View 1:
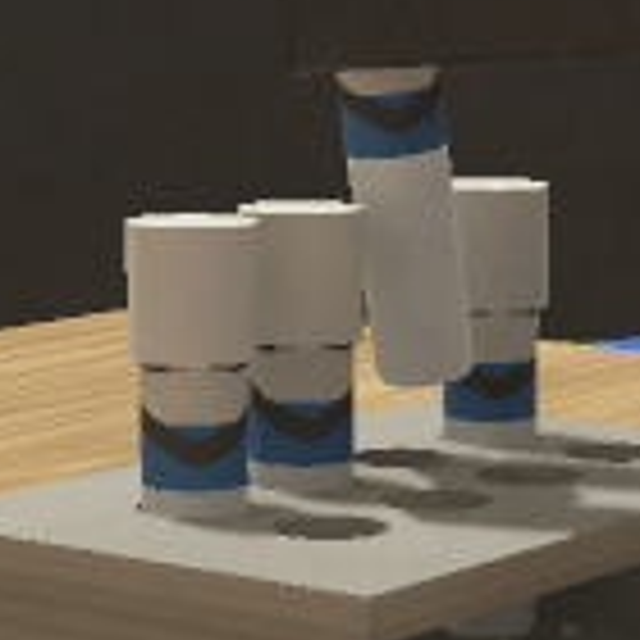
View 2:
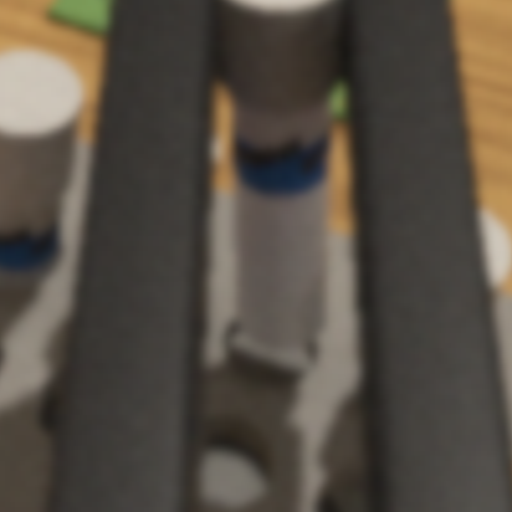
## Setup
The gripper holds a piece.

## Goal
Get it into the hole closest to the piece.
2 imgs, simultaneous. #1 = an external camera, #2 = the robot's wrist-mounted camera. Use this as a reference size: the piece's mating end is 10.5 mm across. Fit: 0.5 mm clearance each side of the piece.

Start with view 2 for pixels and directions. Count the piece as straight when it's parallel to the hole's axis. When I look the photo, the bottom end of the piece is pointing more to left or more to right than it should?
right
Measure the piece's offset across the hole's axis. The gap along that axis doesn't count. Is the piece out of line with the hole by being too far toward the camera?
Yes
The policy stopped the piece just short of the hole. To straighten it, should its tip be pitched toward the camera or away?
Its tip should be pitched away from the camera.
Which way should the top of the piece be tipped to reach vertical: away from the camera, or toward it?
toward
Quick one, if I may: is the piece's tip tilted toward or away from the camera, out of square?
Toward
